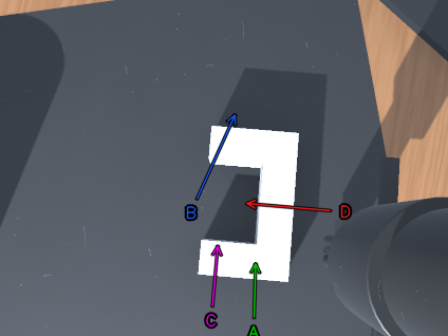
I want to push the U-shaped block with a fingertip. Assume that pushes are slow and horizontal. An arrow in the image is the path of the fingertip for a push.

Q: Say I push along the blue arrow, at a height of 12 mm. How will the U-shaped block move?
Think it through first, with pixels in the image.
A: The push goes from [196, 198] to [234, 115].
In the image, it goes mostly up.
The center of mass is at [256, 204].
The push's line passes left of the center of mass.
Pushing up, left of the center of mass, turns it clockwise.
Answer: It slides, and turns clockwise by about 35° (seen from above).
